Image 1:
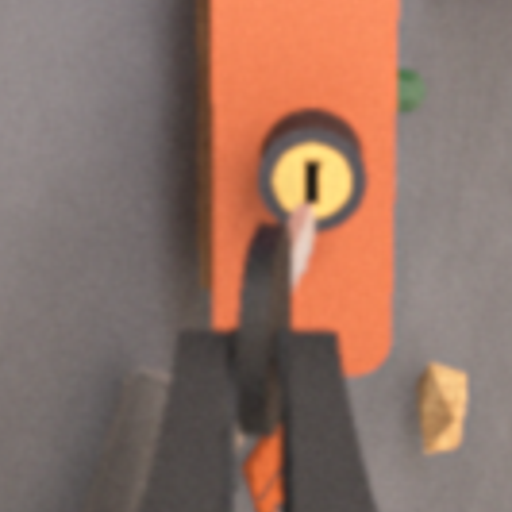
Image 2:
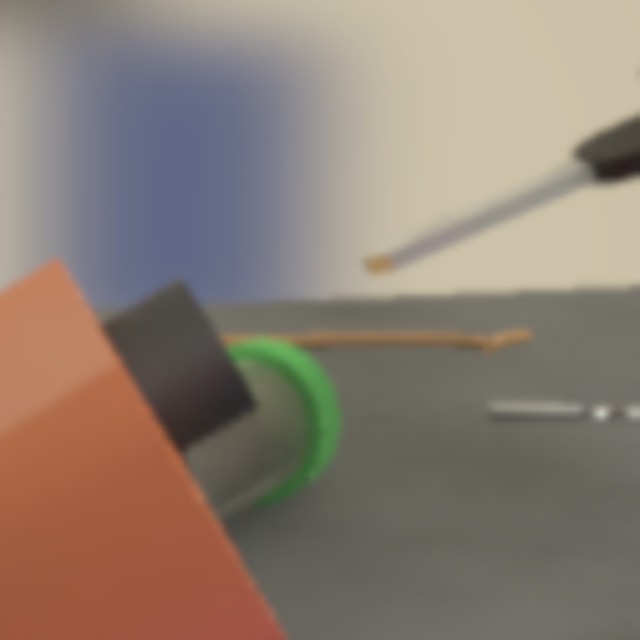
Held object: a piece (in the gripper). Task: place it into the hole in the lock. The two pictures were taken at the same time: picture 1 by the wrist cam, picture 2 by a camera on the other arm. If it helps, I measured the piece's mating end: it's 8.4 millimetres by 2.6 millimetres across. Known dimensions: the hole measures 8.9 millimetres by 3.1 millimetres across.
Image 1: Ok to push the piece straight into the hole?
No. Tilt the piece's rear end 6 deg to the right and 7 deg further from the camera, pivoting on its tip. Move the piece 1 mm to the right and 1 mm further from the camera. Then slide it straight in.
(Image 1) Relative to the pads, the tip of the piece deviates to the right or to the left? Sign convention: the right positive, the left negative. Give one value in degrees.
9
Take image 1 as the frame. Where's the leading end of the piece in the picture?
(306,224)
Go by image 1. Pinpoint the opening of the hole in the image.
(312,181)
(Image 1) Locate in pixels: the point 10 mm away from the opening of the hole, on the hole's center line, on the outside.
(312,202)
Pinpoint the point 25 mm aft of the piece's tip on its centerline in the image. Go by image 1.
(286,273)
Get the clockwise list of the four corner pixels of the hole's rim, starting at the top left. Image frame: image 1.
(304,158), (320,158), (320,203), (304,203)
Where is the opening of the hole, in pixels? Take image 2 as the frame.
(218,342)
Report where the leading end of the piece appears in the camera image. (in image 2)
(365,265)
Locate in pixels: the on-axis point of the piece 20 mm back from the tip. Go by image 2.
(499,207)
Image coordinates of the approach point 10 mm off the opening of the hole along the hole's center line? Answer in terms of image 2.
(281,304)
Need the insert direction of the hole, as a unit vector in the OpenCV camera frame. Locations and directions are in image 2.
[-0.86, 0.51, -0.05]
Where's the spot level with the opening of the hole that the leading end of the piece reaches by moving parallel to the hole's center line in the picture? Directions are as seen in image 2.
(224,351)
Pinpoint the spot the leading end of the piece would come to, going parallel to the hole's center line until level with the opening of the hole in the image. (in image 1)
(305,174)
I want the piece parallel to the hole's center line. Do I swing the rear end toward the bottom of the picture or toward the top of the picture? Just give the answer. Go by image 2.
Up
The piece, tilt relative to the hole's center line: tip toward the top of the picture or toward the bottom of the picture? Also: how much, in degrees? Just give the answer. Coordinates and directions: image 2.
8 deg up
